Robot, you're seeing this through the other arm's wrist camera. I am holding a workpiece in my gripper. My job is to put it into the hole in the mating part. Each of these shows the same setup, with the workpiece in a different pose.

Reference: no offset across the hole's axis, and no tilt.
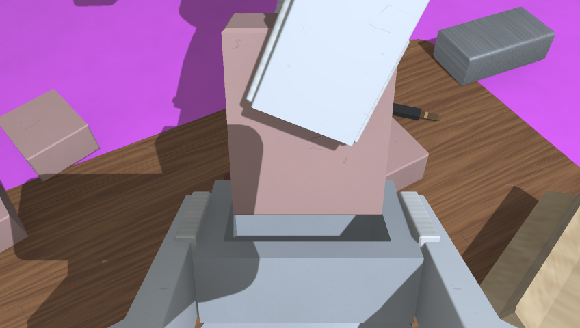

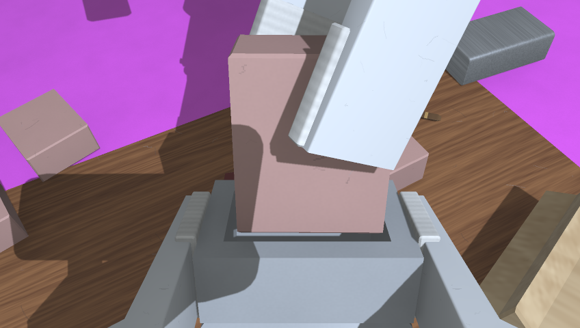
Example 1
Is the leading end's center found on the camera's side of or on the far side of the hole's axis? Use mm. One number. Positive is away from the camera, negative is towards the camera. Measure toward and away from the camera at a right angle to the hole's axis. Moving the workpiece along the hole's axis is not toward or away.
0
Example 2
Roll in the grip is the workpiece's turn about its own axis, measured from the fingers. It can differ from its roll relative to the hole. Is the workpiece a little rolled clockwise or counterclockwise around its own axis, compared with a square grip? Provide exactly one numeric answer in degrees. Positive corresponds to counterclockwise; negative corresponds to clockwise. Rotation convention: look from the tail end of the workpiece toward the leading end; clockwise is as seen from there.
-24
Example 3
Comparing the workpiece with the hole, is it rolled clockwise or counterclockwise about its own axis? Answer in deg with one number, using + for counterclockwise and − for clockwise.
0
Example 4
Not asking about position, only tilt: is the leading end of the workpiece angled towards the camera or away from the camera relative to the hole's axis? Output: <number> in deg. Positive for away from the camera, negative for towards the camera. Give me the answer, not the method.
0

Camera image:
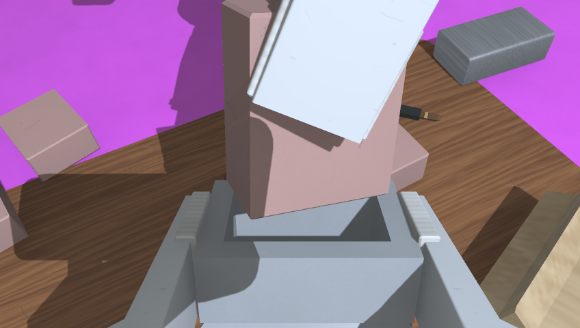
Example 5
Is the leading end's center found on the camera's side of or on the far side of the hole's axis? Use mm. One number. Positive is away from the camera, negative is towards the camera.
-2
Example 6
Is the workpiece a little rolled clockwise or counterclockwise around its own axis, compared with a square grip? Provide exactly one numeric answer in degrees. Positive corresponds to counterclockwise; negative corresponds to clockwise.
22
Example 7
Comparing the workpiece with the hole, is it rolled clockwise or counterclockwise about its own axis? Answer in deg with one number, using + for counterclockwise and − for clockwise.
22
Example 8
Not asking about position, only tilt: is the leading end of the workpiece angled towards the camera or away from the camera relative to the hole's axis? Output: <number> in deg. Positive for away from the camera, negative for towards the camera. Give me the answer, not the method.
-1
